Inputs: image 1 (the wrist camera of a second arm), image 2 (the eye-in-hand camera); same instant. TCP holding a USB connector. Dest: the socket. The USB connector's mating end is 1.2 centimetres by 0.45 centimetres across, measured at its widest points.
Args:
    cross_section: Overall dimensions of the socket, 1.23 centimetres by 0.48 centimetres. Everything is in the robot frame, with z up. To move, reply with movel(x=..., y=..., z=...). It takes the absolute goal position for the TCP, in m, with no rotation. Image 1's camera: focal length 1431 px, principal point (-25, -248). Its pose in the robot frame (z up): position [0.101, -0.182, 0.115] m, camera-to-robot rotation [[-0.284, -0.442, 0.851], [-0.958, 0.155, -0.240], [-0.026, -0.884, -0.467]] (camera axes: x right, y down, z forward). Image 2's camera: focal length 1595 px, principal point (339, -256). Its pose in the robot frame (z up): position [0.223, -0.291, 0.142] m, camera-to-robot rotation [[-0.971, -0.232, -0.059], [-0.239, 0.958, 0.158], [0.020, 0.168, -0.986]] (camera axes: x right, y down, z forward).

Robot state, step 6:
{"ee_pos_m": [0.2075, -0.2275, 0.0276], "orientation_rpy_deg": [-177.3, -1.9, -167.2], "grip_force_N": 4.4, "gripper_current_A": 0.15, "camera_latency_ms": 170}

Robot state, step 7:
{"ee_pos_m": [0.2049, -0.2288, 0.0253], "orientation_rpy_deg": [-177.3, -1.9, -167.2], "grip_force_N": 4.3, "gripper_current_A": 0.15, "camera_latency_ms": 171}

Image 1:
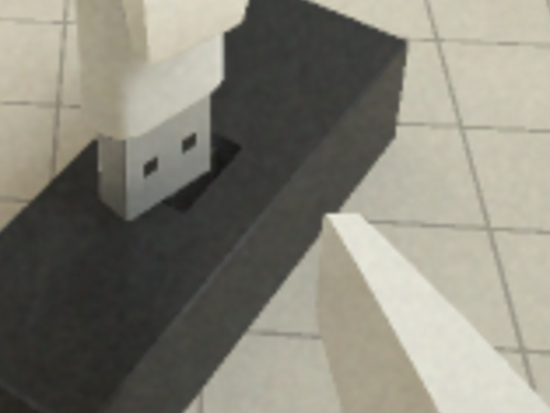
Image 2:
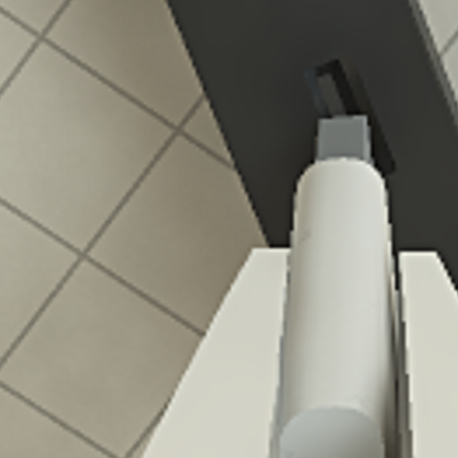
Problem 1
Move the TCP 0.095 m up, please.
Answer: movel(x=0.2049, y=-0.2288, z=0.1203)

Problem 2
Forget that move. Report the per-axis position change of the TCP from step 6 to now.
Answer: [-0.0026, -0.0013, -0.0023]
